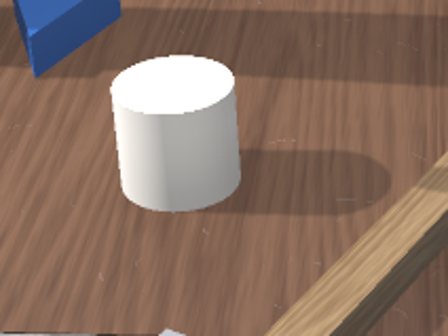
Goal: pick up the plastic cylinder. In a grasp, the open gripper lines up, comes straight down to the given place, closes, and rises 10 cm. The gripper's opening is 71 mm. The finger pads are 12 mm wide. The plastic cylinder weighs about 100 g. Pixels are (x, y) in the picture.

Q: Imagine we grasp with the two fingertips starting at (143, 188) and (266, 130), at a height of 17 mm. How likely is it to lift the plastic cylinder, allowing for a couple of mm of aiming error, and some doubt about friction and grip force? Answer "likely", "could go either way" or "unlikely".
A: could go either way
